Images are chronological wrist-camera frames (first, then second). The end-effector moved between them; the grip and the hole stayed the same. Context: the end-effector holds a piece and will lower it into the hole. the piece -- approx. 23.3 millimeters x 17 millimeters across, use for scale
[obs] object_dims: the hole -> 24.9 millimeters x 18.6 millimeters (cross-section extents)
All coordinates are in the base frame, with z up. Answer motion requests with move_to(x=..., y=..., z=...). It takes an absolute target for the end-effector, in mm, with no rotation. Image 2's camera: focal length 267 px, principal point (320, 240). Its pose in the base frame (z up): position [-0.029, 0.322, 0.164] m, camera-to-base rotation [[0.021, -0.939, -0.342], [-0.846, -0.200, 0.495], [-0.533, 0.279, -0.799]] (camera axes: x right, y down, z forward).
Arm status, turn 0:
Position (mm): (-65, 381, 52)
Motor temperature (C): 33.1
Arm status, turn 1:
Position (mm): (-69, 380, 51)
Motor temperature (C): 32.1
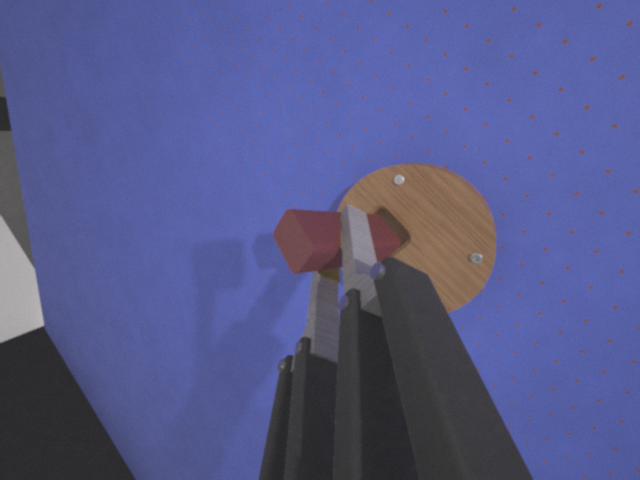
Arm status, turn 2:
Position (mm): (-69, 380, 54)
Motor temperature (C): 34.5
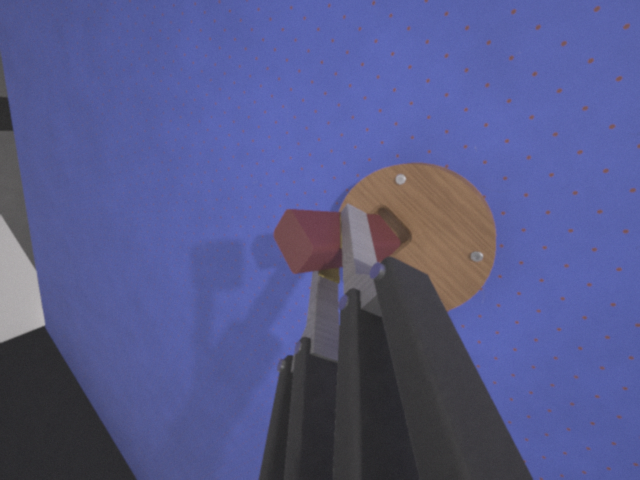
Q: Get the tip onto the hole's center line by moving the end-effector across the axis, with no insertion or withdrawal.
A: move_to(x=-69, y=381, z=54)

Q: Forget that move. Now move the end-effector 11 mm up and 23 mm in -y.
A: move_to(x=-69, y=357, z=65)

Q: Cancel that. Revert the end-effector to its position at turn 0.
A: move_to(x=-65, y=381, z=52)
